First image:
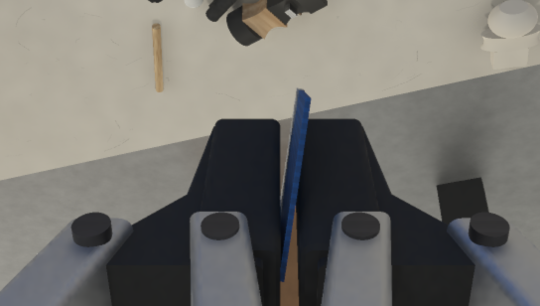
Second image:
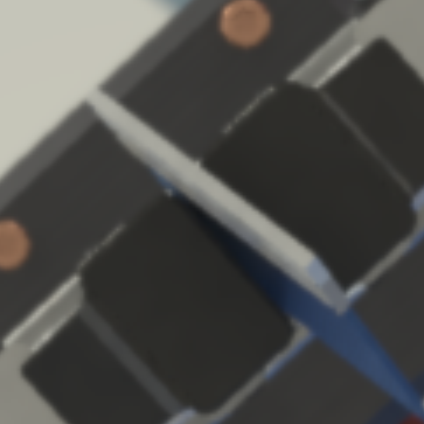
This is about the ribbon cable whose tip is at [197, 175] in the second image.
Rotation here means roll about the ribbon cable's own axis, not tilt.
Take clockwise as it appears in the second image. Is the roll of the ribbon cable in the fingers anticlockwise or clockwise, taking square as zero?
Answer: Anticlockwise
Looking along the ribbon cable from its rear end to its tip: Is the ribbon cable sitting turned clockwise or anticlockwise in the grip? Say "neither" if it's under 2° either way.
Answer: Clockwise
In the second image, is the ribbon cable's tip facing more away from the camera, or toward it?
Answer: Toward
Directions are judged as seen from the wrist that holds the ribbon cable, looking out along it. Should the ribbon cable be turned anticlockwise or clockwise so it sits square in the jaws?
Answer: Anticlockwise
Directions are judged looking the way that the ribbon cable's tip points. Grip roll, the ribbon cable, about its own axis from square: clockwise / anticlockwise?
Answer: Clockwise
